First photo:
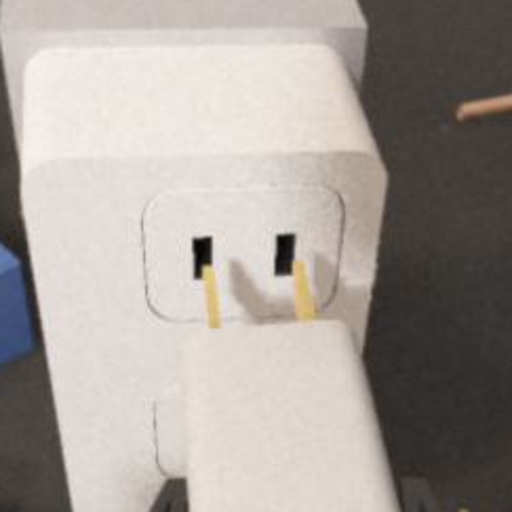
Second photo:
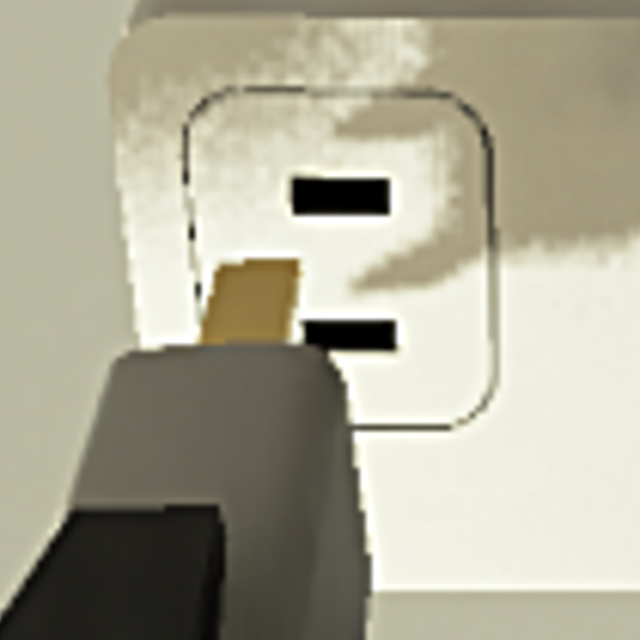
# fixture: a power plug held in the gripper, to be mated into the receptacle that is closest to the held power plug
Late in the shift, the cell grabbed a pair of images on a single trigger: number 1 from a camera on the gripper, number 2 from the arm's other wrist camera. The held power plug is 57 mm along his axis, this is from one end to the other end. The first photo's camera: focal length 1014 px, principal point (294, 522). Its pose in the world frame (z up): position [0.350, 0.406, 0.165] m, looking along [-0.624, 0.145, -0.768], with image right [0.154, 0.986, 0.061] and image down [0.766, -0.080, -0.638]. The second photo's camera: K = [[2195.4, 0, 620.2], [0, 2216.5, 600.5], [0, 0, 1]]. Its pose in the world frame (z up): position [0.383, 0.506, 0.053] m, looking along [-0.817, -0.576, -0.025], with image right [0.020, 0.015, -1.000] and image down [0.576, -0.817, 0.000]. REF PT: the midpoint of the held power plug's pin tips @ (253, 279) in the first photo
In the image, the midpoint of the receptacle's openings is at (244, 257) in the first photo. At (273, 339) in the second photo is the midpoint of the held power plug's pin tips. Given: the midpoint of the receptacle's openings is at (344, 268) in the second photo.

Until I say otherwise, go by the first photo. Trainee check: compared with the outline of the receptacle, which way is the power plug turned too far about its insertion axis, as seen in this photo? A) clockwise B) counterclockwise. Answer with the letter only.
B

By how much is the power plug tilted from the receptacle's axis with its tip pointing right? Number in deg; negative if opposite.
2

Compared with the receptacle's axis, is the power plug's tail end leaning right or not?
No

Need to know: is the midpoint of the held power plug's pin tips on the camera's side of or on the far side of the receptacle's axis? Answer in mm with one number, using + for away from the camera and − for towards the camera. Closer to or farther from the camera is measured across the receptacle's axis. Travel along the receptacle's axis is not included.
-4.5

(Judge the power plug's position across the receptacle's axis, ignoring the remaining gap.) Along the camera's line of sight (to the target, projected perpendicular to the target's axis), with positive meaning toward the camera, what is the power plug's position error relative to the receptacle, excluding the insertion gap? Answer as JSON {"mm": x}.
{"mm": 4.5}

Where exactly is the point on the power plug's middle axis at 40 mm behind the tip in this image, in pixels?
(286, 487)

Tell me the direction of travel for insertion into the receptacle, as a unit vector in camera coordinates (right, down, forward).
[-0.15, -0.77, 0.62]

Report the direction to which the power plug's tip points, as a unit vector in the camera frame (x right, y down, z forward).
[-0.12, -0.77, 0.63]

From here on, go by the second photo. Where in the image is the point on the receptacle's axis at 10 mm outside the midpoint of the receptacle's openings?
(334, 326)

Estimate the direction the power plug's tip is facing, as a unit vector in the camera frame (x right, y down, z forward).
[-0.02, -0.60, 0.80]

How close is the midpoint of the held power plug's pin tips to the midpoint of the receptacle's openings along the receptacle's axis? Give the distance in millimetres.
11.7 mm

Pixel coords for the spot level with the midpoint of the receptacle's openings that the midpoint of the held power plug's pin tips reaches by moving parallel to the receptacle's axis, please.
(288, 269)

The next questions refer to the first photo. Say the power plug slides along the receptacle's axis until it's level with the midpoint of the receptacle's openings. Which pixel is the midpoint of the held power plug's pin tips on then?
(243, 231)
